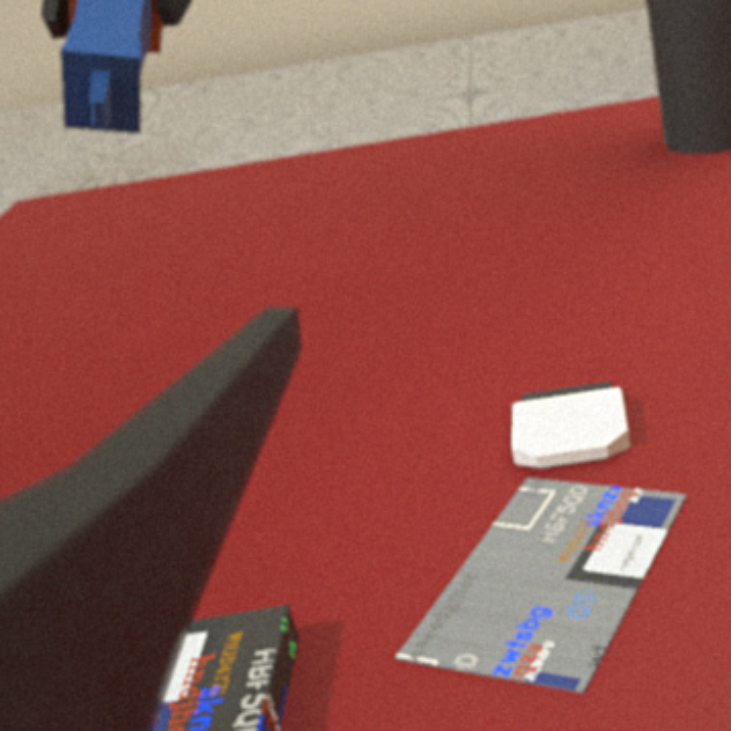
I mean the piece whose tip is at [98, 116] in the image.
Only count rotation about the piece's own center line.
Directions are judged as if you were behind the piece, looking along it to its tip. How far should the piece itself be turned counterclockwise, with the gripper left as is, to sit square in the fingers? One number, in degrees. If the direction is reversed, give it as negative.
-19
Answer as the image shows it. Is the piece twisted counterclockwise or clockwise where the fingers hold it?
clockwise
